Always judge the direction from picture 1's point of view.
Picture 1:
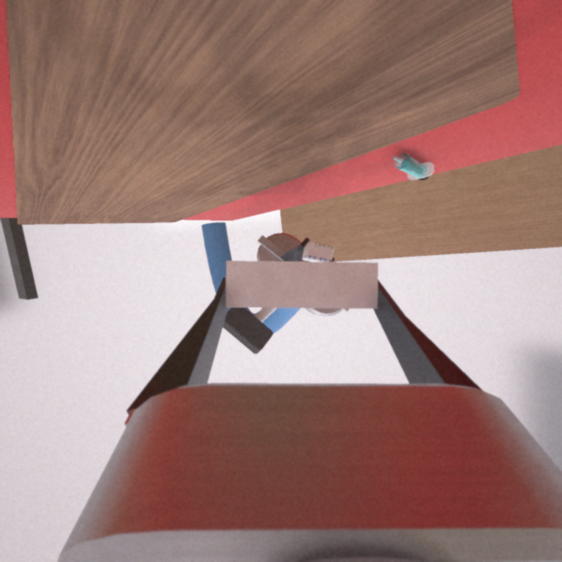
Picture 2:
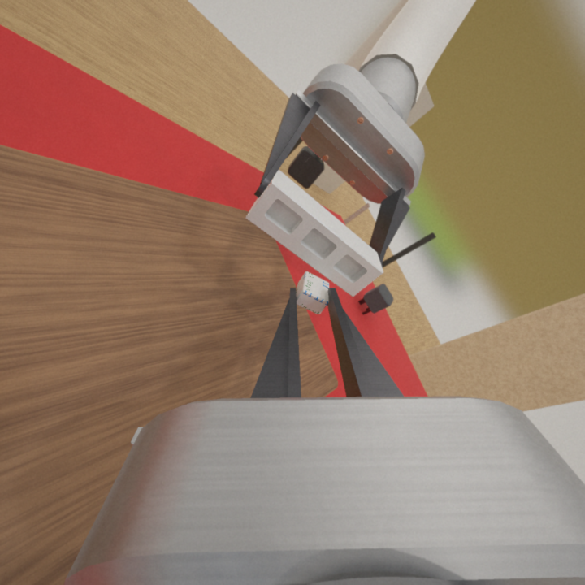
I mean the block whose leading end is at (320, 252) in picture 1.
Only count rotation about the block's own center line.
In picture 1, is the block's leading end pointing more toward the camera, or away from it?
Toward

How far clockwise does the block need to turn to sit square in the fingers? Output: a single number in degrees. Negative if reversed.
+27
